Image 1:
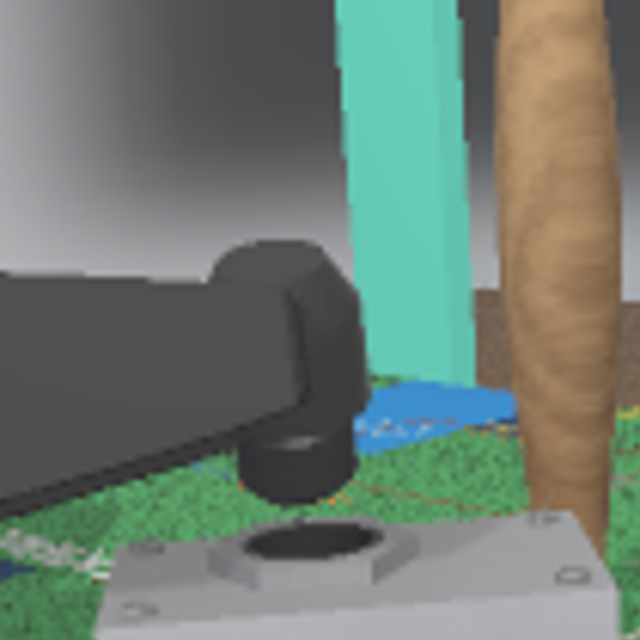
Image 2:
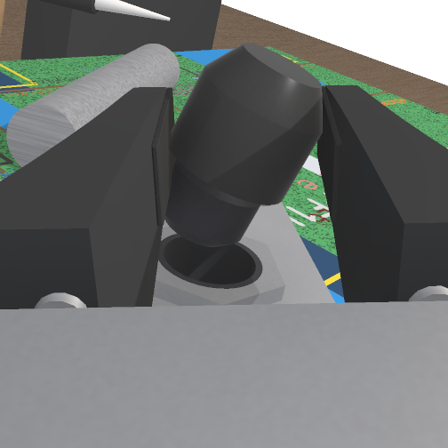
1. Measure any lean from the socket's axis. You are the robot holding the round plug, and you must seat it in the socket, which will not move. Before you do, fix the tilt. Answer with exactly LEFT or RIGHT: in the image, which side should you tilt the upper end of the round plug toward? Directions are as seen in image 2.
LEFT
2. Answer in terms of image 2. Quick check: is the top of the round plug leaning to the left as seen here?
No.
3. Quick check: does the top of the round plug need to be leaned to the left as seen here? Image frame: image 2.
Yes.
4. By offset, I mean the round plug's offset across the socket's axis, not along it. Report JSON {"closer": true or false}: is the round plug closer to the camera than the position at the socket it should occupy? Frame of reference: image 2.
{"closer": true}
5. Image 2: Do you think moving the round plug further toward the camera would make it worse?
Yes
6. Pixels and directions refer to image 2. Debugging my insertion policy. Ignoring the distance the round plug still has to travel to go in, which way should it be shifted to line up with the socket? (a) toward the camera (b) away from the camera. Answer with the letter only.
b
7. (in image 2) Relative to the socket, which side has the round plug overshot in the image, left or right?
Left
